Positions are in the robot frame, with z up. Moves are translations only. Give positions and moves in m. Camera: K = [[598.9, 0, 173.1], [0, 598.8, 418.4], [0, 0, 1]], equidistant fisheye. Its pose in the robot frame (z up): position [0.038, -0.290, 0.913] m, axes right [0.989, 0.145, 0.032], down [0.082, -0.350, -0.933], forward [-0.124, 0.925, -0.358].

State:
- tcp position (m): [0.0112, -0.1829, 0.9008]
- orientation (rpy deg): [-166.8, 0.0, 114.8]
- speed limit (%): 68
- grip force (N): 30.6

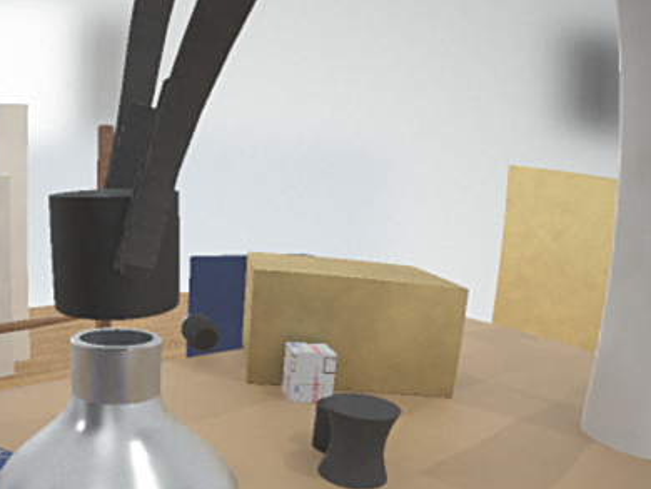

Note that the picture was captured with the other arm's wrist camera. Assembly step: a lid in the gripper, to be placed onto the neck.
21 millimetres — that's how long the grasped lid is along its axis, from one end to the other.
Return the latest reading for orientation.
[-166.8, 0.0, 114.8]
